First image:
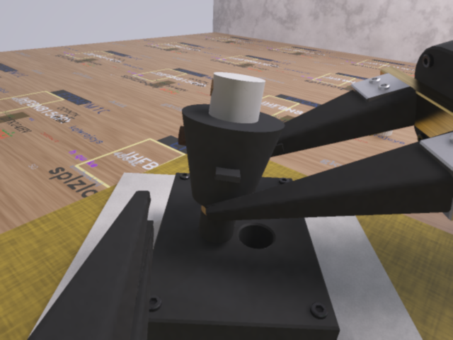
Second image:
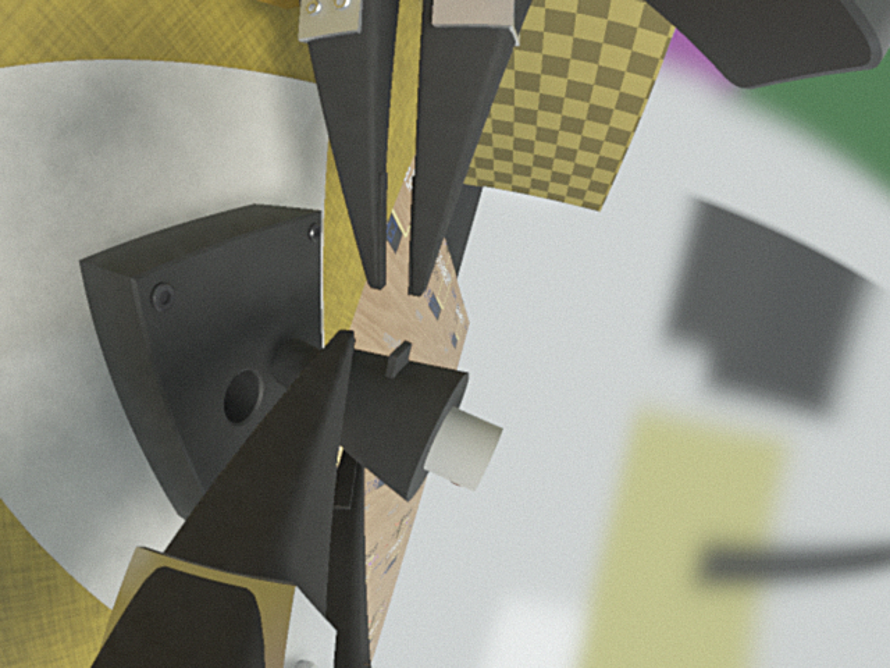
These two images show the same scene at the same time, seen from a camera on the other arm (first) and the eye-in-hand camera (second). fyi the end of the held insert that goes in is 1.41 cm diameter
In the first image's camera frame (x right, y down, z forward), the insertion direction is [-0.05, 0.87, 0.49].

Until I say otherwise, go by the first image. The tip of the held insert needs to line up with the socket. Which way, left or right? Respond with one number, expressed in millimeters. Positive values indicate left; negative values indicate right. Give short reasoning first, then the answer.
Tip at (215, 232), socket at (256, 235)
Gap along the axis ≈ 2.7 mm
Pushed straight in, it lands at (215, 238)
Its miss has a component of 40.3 px left
Scale that way ≈ 2.44 px/mm
Offset = 40.3 / 2.44 = 16.5 mm
Answer: -16.5
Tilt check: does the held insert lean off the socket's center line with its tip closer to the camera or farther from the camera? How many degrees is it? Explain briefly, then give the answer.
Tip at (215, 232)
50 mm back along its center line: (234, 109)
If it were straight, that would be at (220, 113)
The difference has a component of 6.6 px farther from the camera
At about 1.03 px/mm, that's 6.6 / 1.03 = 6.4 mm
Its tail end leans asin(6.4 / 50) = 7° that way, so its tip points closer to the camera
Answer: Closer, 7 deg
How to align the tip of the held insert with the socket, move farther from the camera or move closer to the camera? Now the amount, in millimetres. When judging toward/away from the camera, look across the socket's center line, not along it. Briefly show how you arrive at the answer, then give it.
The first image: tip at (215, 232), socket at (256, 235)
The second image: tip at (287, 360), socket at (244, 397)
Let g be the gap along the axis, d the offset away from the first image's camera, and s the offset to the right in the first image
s ≈ -16.5 mm
In the first image it looks -1.5 mm out along the axis: 0.76 g + 0.65 d + 0.05 s = -1.5
In the second image it looks -14.6 mm across the axis (down is positive): 0.71 d + 0.71 s = -14.6
Solving: g = 2.6 mm, d = -4.1 mm
Answer: Farther, 4.1 mm
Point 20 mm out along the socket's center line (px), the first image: (261, 194)
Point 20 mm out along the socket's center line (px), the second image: (306, 423)
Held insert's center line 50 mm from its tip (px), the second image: (448, 441)
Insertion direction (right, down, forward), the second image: [-0.95, -0.24, 0.18]
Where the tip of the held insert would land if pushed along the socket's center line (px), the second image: (280, 357)
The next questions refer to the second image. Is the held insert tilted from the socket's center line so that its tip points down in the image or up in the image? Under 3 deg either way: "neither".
Up
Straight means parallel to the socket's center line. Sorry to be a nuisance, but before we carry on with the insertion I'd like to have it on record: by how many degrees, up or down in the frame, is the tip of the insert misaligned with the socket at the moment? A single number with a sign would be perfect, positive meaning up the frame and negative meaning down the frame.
+9°
